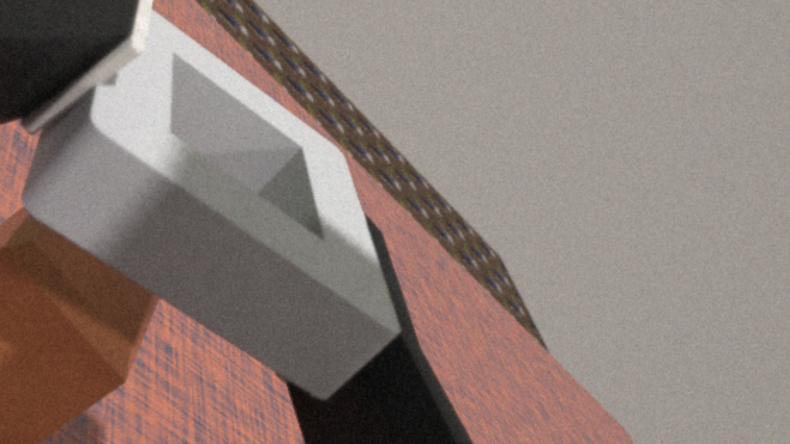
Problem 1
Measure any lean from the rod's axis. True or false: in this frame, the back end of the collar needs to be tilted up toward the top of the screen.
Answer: False
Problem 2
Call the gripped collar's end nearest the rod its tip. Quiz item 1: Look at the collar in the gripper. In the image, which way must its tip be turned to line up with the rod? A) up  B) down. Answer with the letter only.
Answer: A
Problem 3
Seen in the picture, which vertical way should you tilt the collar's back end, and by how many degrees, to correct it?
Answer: Down, 9°
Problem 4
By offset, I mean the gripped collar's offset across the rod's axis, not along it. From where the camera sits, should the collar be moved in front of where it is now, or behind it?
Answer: in front
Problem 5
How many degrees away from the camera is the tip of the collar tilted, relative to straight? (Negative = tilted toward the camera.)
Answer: 2°
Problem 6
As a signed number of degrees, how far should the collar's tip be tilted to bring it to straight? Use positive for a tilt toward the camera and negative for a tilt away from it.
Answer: +2°
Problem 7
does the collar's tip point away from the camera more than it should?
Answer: yes
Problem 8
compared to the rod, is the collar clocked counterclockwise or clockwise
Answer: counterclockwise
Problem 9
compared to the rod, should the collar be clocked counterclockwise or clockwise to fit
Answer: clockwise
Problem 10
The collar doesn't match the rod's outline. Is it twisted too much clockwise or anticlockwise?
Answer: anticlockwise
